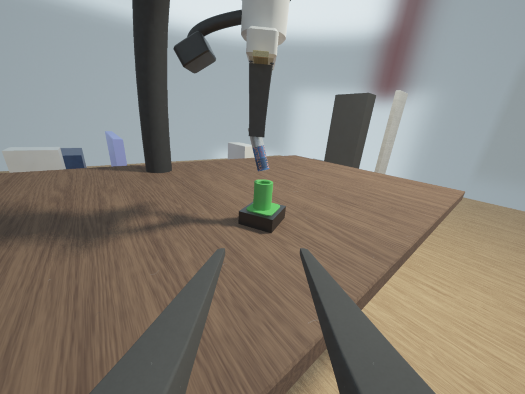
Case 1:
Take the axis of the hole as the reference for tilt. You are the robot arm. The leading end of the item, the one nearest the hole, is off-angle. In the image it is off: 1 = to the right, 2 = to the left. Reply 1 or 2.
1
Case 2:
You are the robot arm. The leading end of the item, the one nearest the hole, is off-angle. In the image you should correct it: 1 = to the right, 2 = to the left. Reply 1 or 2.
2
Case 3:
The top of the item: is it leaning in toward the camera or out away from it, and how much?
Out away from the camera, 10 degrees
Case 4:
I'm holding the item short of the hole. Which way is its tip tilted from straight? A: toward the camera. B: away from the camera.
A
